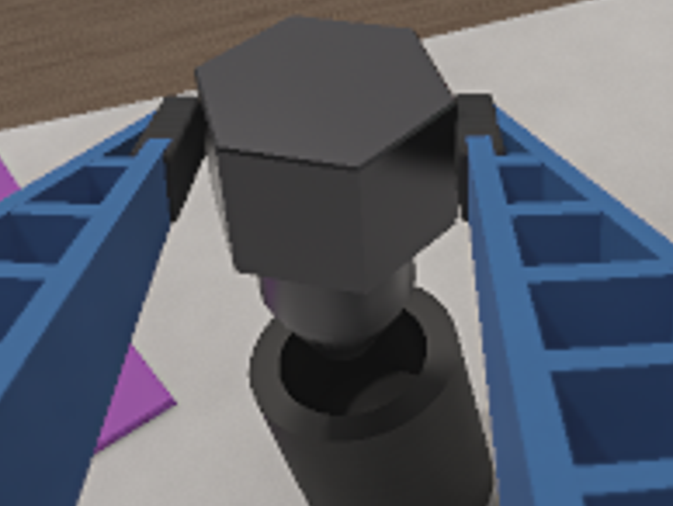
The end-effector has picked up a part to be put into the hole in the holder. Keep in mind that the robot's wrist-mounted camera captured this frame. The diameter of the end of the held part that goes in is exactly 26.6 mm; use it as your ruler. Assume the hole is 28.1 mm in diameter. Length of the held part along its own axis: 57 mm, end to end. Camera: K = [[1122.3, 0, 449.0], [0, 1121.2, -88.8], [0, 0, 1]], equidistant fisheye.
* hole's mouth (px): [352, 354]
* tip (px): [342, 339]
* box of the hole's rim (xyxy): [278, 298, 427, 415]
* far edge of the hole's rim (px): [333, 304]
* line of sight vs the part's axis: 41°
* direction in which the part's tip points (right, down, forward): [0.00, 0.89, 0.46]
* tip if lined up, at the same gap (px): [342, 329]
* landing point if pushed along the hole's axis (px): [351, 364]
